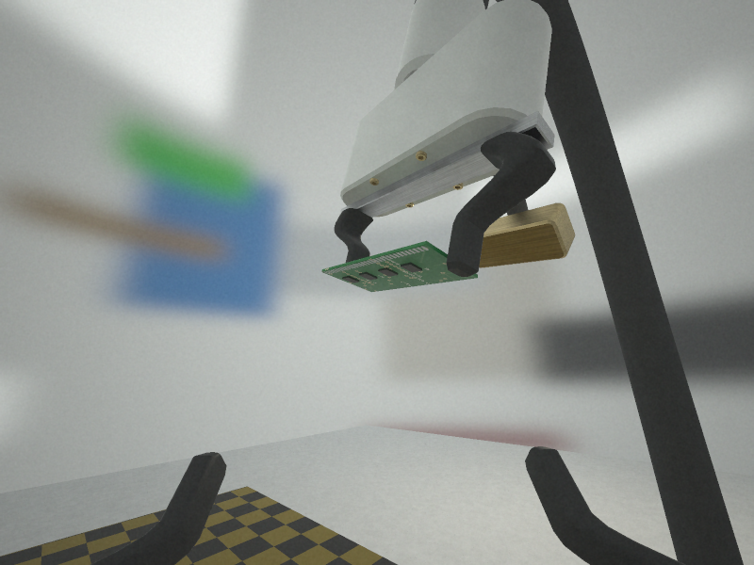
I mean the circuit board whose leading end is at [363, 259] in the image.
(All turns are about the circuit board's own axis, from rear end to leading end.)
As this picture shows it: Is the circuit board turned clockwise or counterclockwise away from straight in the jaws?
Counterclockwise
